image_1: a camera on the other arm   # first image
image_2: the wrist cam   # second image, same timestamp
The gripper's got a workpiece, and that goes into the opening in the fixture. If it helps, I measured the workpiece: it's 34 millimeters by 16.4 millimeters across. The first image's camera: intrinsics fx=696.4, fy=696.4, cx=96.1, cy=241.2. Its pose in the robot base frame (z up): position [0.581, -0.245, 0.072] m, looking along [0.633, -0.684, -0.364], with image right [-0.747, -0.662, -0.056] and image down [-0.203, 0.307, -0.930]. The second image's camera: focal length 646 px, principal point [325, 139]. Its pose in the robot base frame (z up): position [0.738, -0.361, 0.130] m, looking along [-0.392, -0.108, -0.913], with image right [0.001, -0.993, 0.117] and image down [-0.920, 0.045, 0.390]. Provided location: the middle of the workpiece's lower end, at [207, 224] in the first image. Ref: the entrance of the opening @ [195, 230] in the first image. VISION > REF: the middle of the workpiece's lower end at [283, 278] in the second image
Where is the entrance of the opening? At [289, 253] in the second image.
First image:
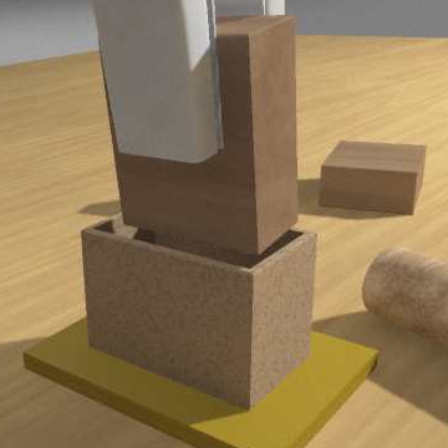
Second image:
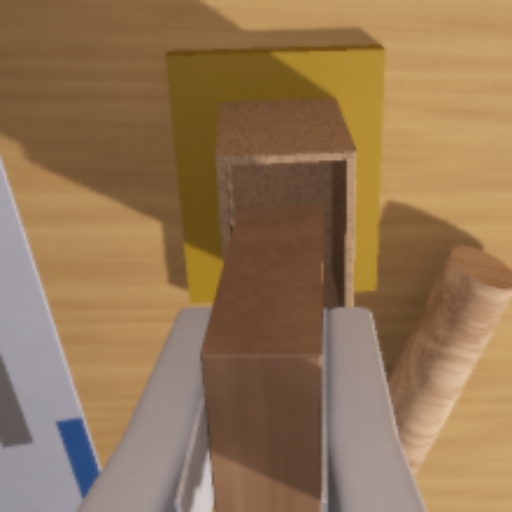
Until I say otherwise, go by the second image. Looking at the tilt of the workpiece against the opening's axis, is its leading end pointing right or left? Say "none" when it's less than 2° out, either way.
Right
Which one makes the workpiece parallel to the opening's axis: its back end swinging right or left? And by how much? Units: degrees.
Right, 7°
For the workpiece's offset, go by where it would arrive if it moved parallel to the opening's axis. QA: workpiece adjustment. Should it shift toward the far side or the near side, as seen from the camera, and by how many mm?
Near side, 4.1 mm
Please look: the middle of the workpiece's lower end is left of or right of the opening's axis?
Left
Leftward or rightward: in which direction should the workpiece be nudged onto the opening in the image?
Rightward
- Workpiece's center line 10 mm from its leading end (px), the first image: [204, 181]
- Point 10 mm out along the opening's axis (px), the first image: [195, 187]
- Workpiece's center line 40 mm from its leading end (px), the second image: [266, 436]
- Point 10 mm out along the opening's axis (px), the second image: [292, 281]
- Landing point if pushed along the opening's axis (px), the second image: [282, 270]
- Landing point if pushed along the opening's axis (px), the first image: [207, 236]
